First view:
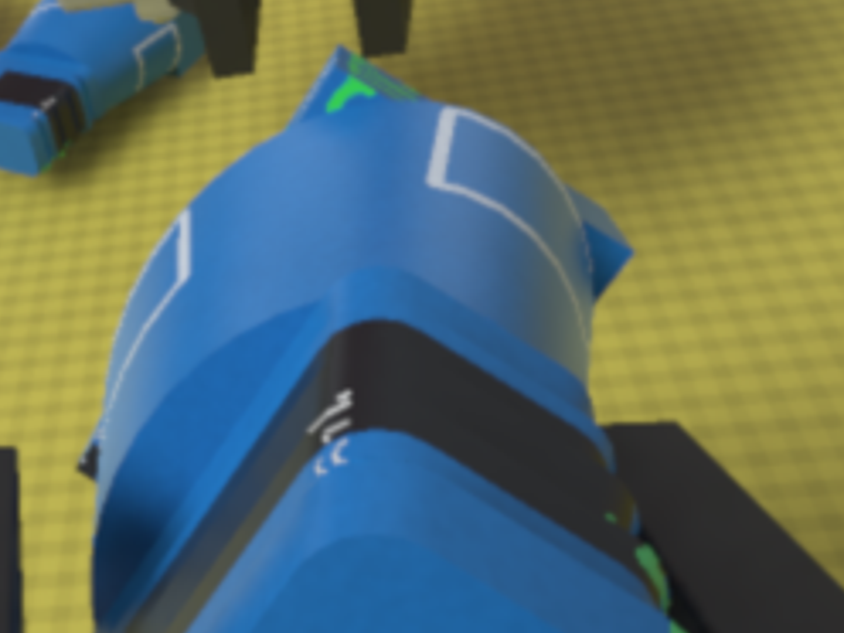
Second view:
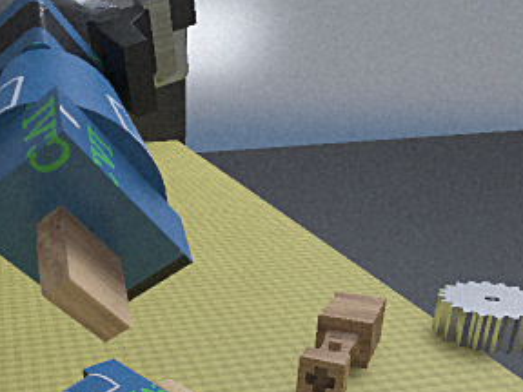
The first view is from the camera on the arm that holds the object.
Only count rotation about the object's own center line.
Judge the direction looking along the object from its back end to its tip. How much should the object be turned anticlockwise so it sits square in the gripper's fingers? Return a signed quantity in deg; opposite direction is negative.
31

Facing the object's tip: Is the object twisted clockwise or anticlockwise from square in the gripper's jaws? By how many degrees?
31° anticlockwise
